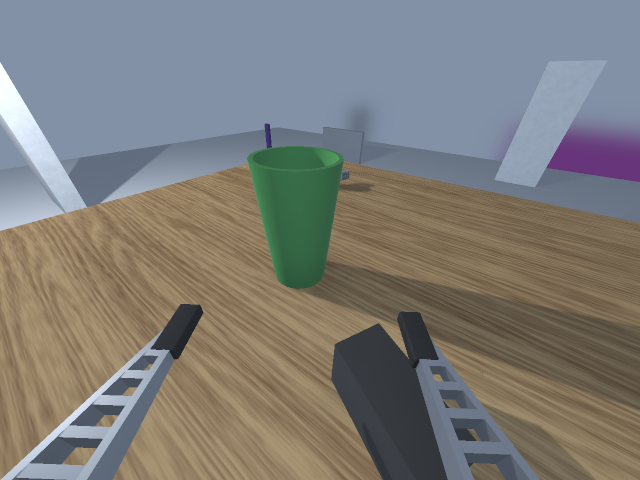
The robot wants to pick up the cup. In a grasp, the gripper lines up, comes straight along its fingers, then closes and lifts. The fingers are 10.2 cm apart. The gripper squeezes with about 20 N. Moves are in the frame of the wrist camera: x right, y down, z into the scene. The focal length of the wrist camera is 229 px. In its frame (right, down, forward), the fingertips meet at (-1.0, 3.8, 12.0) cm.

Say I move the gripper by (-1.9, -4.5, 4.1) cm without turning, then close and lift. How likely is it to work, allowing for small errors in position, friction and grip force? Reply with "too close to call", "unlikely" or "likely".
unlikely
